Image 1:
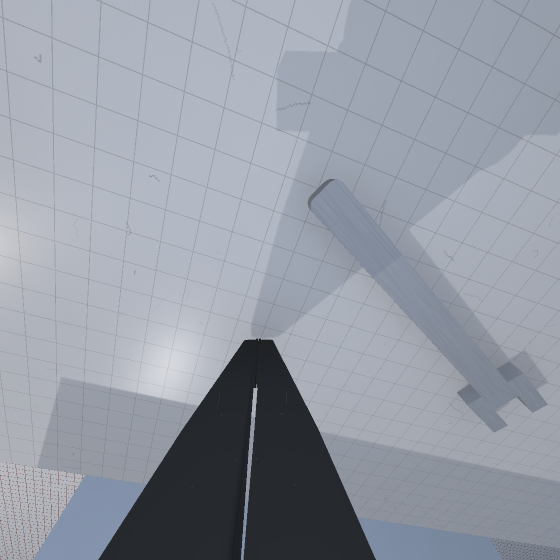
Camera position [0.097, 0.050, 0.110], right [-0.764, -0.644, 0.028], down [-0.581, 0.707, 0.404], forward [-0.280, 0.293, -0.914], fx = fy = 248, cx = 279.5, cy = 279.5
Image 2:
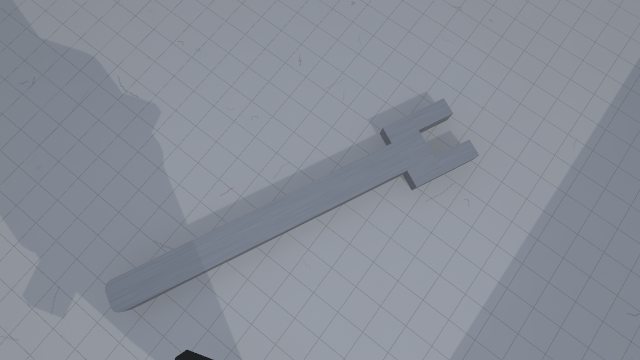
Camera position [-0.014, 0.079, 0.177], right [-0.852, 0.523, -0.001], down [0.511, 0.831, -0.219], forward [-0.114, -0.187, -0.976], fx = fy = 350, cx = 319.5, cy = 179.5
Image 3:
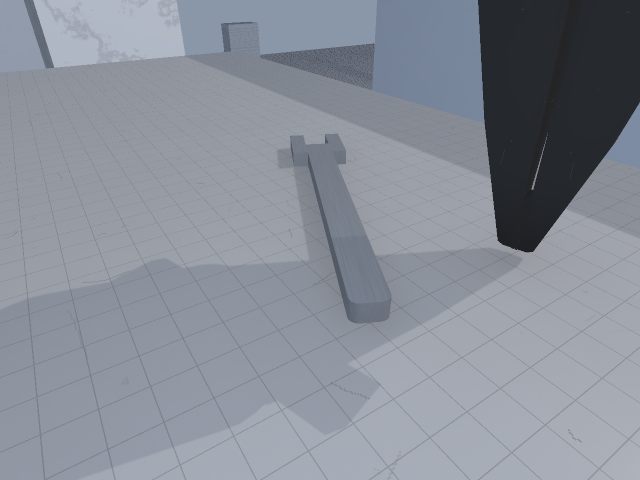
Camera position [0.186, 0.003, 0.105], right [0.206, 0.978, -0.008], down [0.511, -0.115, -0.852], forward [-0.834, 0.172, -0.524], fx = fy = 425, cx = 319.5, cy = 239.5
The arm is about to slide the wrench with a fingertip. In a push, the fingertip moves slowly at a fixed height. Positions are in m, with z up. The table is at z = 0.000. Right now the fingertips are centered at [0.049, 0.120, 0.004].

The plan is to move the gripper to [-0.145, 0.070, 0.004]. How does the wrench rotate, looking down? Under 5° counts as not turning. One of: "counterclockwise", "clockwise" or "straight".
straight

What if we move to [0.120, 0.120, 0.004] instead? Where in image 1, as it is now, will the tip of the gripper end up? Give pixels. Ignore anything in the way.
[132, 263]

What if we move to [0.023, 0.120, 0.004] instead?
[295, 367]

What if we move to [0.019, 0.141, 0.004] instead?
[276, 392]
